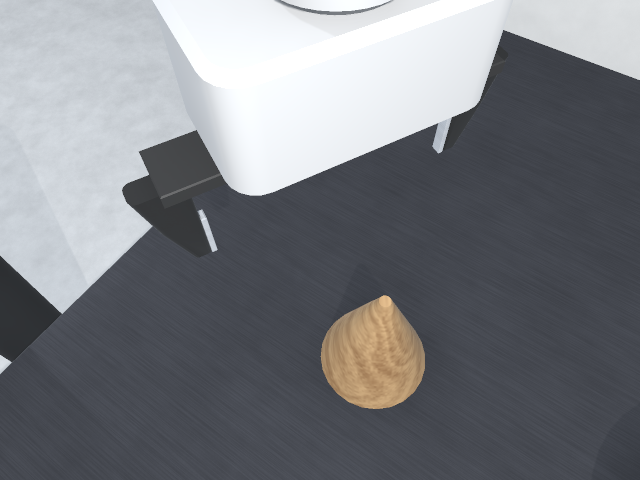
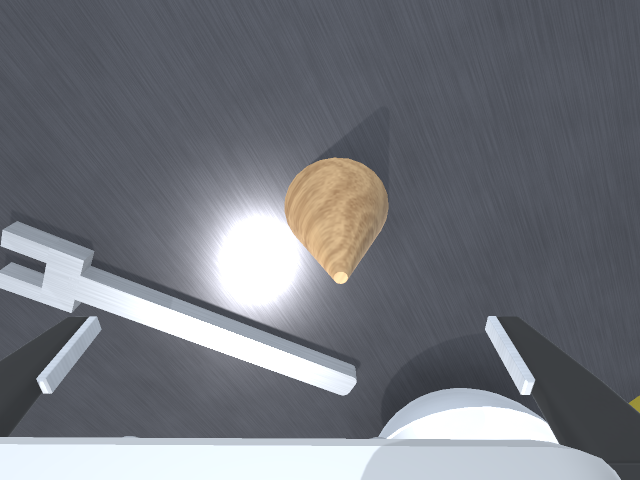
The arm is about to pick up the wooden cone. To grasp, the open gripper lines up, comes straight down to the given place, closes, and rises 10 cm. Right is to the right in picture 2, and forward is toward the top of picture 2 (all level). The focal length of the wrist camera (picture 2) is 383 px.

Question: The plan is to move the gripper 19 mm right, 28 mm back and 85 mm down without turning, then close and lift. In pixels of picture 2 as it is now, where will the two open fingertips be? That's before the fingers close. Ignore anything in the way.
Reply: (236, 258) and (450, 257)

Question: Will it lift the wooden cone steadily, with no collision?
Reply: Yes.

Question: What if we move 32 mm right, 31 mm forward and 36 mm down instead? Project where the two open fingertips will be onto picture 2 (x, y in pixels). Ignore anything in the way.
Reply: (229, 178) and (563, 176)

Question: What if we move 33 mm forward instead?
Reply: (65, 218) and (512, 216)

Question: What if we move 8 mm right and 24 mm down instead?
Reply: (160, 276) and (483, 276)

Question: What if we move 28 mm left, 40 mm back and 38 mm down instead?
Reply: (105, 336) and (365, 336)

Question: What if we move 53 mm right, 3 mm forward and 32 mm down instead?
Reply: (292, 258) and (604, 257)

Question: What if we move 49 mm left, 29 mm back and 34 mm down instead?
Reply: (44, 322) and (316, 322)

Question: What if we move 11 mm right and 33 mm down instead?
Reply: (178, 263) and (483, 262)
